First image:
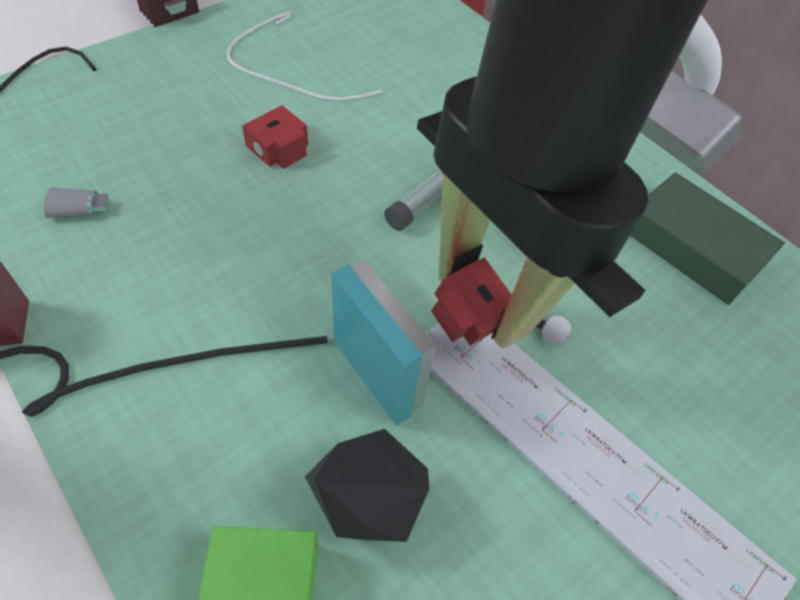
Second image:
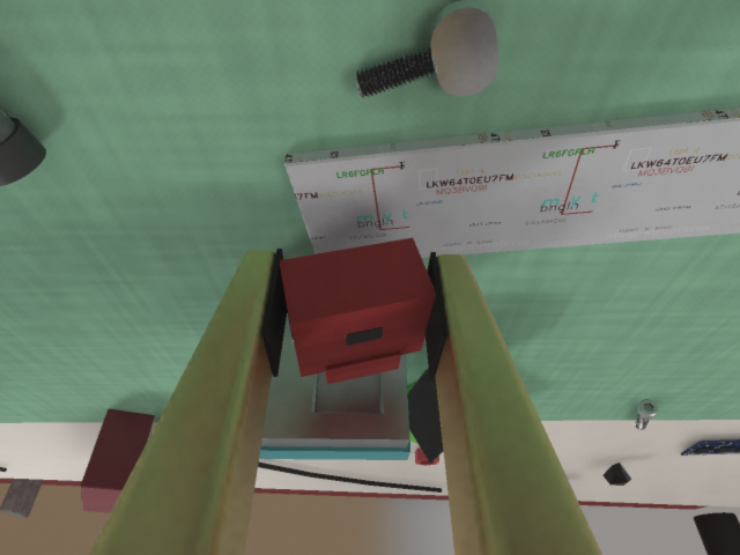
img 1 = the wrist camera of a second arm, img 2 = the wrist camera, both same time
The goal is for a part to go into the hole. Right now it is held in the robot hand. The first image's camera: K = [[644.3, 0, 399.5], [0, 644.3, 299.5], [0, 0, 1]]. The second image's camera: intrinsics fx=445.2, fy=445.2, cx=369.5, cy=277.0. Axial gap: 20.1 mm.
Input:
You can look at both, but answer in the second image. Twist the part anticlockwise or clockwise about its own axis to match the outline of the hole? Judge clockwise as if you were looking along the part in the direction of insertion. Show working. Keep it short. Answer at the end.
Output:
Across its tip, its midline runs from (322, 353) to (386, 339)
Matched to the hole, that would run from (321, 346) to (387, 347)
So it's rolled about 14° anticlockwise
Answer: clockwise

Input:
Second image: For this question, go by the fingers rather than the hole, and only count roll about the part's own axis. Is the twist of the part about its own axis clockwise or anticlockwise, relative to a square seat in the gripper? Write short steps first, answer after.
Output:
Across its tip, its midline runs from (322, 353) to (386, 339)
Square in the fingers, that would run from (321, 346) to (387, 347)
So it's rolled about 14° anticlockwise
Answer: anticlockwise

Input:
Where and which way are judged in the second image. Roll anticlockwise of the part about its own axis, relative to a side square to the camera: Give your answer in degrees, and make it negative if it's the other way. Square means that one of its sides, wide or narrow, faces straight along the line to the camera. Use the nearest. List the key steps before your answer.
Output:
Across its tip, its midline runs from (322, 353) to (386, 339)
Square to the camera, that would run from (321, 346) to (387, 347)
So it's rolled about 14° anticlockwise
Answer: 14
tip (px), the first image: (446, 319)
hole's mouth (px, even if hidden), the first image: (407, 337)
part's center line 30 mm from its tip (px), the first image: (496, 290)
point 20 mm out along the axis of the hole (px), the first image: (443, 316)
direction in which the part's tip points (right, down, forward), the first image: [-0.81, 0.45, -0.37]
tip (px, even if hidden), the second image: (354, 346)
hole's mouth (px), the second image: (348, 379)
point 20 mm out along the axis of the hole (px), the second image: (348, 348)
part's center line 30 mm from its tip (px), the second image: (356, 278)
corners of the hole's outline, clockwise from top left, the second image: (318, 350), (379, 351), (380, 411), (314, 410)
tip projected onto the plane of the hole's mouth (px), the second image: (354, 378)
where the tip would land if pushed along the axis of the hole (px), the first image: (409, 340)
